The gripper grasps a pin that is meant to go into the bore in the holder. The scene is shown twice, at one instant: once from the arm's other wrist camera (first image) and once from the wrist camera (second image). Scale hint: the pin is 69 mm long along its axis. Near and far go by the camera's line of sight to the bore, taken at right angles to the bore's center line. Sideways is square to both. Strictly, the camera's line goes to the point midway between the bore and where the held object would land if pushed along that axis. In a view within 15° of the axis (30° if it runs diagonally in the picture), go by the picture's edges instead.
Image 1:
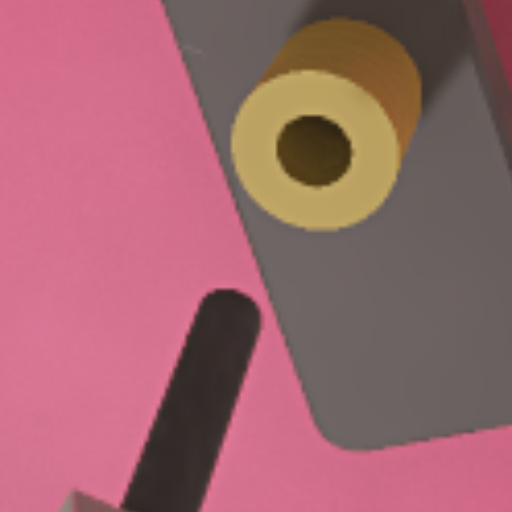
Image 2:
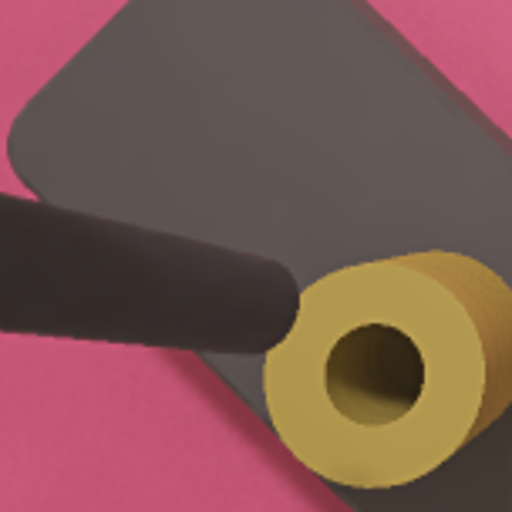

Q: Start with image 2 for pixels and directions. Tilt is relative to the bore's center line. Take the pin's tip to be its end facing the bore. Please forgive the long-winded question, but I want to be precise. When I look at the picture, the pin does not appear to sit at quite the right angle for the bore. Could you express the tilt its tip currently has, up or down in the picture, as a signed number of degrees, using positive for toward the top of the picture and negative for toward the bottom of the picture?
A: -10°
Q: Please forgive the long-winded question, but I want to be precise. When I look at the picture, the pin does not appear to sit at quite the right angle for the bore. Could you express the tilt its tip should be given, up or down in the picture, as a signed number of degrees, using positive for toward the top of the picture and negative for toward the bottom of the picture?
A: +10°
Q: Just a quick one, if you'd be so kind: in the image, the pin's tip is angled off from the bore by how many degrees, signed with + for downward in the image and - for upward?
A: +10°
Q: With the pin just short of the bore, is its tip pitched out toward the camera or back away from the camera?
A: Out toward the camera
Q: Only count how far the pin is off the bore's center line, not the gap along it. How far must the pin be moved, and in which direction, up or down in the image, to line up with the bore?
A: 8.0 mm down
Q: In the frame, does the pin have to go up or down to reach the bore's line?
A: It has to go down in the frame.
